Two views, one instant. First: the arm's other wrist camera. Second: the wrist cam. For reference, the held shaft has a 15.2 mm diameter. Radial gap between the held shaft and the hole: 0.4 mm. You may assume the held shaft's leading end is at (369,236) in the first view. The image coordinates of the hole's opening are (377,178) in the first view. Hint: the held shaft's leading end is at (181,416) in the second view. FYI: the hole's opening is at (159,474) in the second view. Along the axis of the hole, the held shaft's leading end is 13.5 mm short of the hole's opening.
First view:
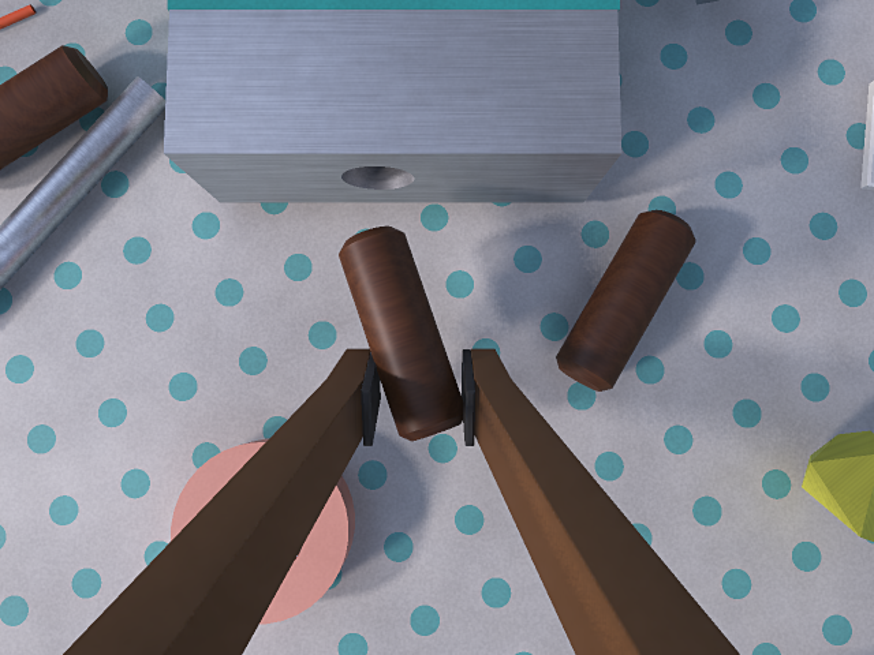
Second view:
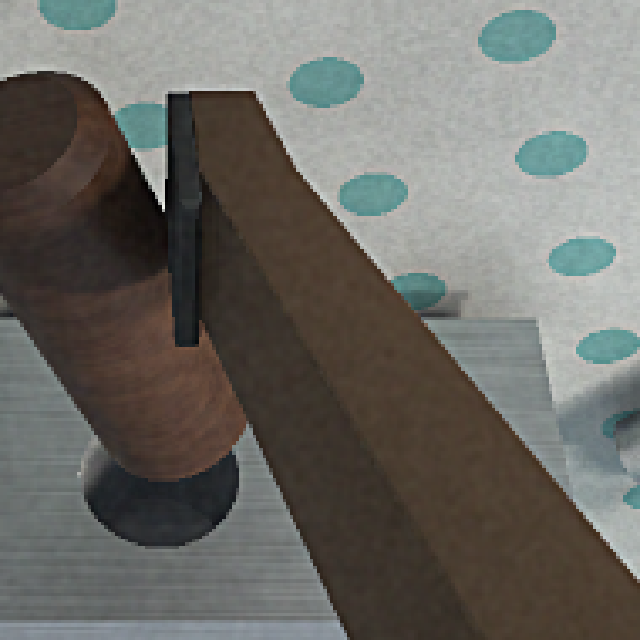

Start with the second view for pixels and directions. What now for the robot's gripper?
Tilt the held shaft's back end 19 deg to the right and 2 deg away from the viewer, pivoting on its tip. Move the held shaft 2 mm to the left and 1 mm away from the viewer. Then guide it straight in.
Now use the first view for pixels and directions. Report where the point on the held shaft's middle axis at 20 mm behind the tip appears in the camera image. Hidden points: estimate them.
(398,322)
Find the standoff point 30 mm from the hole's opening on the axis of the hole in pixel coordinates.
(376,312)
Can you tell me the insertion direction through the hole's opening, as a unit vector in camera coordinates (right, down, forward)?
[0.00, -1.00, 0.10]
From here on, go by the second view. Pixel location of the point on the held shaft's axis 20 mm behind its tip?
(113,303)
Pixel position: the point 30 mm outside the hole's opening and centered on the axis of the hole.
(167,302)
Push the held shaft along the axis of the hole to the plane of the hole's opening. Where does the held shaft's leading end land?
(176,487)
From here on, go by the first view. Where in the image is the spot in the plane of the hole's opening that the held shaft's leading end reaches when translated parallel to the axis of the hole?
(369,176)
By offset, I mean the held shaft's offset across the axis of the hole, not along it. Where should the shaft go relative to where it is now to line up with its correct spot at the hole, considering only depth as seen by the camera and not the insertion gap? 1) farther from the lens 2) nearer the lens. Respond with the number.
1
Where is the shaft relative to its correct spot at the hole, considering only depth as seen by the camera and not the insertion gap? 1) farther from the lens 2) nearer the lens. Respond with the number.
2
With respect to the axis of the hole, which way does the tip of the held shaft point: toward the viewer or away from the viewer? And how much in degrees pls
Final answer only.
3 deg away
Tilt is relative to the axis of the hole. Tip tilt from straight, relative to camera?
3° away from the camera.
